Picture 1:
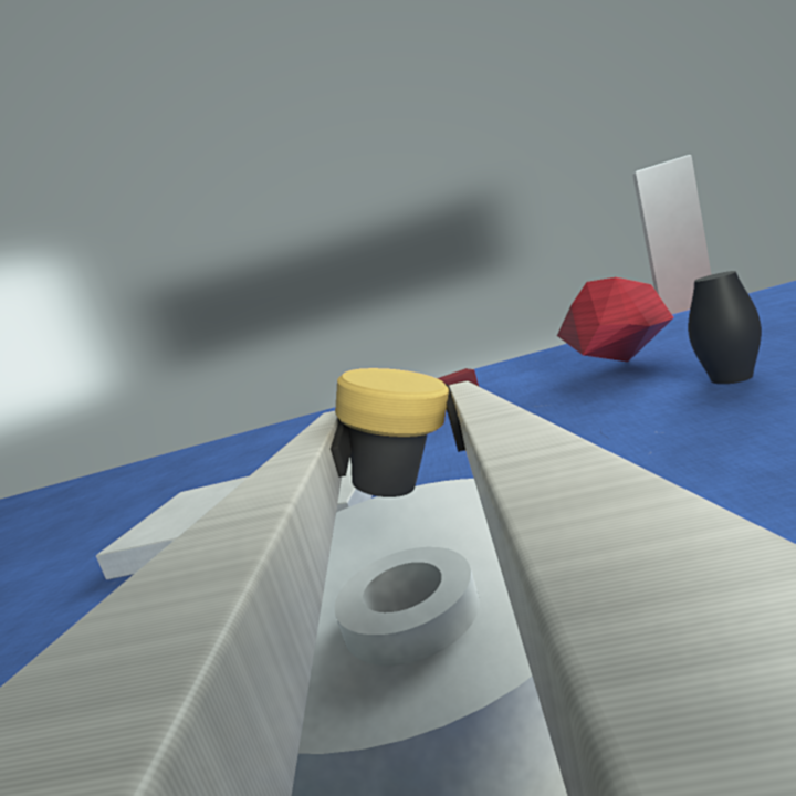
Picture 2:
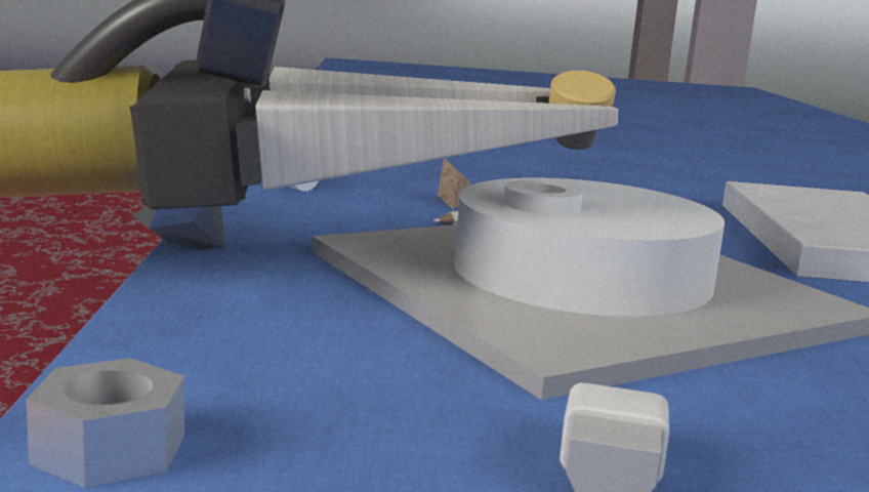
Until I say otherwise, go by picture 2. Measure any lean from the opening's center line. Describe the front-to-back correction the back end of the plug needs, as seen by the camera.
Leaning away from the camera
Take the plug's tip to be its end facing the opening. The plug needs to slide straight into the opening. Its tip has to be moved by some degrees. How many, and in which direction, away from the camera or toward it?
22 degrees, toward the camera.
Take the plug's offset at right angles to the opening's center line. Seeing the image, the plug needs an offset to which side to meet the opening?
The left
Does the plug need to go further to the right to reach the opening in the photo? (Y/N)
N
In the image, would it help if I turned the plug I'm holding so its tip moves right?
Yes
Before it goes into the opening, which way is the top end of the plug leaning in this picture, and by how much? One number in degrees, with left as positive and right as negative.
-3°
